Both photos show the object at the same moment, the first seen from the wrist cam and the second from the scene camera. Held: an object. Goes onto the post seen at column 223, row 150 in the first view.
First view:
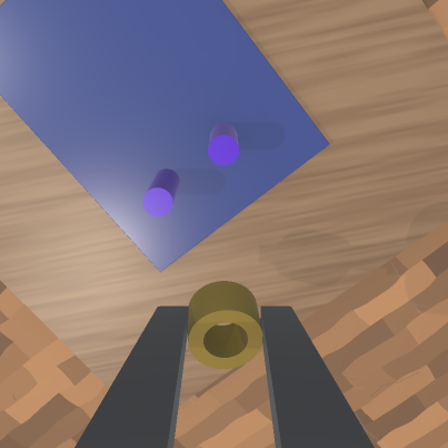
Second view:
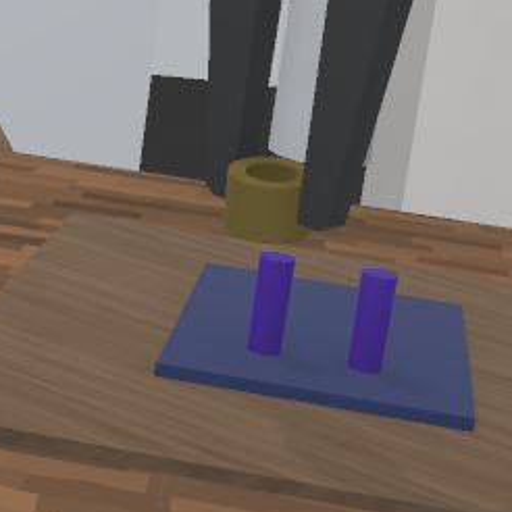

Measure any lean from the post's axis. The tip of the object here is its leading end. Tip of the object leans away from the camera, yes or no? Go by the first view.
No
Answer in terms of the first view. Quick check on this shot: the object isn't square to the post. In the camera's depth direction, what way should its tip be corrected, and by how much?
Away from the camera, 9°
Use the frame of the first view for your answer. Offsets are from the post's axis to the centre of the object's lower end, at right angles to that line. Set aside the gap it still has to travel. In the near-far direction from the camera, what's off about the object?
It's too far from the camera.
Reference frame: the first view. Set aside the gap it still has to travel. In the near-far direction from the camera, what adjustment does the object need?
Move it nearer the camera.
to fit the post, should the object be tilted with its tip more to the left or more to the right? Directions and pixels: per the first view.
right
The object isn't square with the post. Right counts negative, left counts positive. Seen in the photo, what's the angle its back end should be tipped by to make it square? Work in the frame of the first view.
4°
